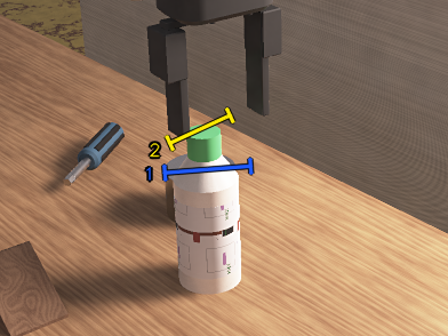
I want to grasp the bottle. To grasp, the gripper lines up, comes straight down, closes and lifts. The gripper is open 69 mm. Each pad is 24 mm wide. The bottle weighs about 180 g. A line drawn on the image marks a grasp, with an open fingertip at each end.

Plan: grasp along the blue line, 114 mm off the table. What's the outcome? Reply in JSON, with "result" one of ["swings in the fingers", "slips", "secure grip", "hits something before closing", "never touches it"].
{"result": "slips"}
